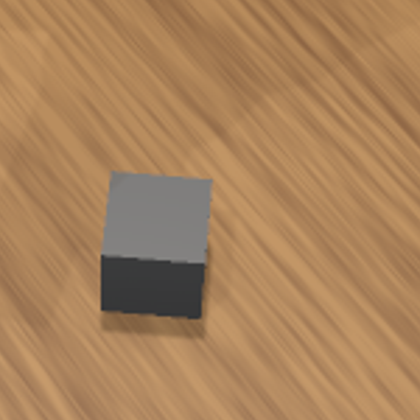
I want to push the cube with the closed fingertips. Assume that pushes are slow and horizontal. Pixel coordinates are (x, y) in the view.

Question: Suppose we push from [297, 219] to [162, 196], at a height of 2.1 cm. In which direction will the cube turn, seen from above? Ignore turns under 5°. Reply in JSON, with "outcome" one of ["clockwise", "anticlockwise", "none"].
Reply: {"outcome": "anticlockwise"}
